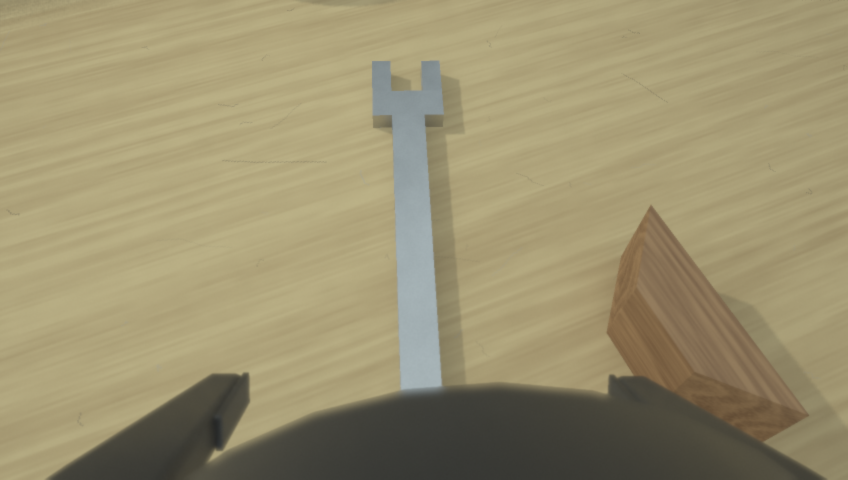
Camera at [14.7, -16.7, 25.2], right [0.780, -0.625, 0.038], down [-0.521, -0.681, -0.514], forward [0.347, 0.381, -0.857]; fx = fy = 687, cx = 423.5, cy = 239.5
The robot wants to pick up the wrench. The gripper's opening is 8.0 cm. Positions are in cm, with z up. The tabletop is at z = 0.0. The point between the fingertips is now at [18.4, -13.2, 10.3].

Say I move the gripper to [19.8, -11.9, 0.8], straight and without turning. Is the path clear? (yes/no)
yes
